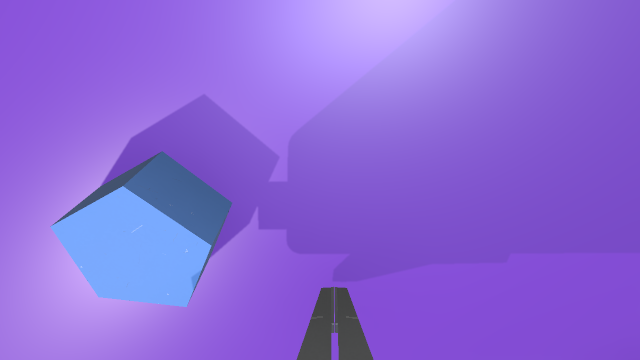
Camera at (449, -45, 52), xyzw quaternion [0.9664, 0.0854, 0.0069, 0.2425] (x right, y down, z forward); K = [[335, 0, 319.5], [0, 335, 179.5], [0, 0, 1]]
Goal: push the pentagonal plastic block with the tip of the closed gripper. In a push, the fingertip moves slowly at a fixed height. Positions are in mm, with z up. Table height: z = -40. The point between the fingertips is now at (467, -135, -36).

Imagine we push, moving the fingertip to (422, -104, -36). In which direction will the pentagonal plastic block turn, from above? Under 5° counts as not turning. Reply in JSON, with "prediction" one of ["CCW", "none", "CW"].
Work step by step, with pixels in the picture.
The push goes from (334, 291) to (207, 198).
In the picture, it goes mostly left.
The center of mass is at (153, 232). Projected to the push's height, it's at (162, 220).
The push's line passes above the center of mass.
Pushing left, above the center of mass, turns it counterclockwise.
Answer: {"prediction": "CCW"}
